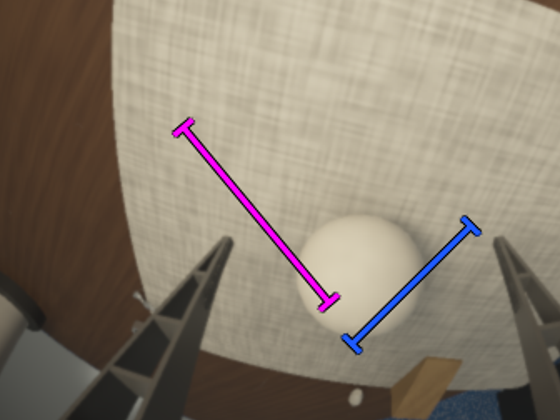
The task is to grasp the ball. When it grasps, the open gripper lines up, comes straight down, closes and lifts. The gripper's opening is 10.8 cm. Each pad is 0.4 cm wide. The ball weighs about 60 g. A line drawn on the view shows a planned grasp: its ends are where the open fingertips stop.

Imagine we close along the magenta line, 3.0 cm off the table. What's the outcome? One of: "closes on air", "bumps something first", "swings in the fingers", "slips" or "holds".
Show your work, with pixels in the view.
Open fingertips: [183, 127] and [329, 302]
Way in: a finger hits the ball at [330, 324].
Answer: bumps something first
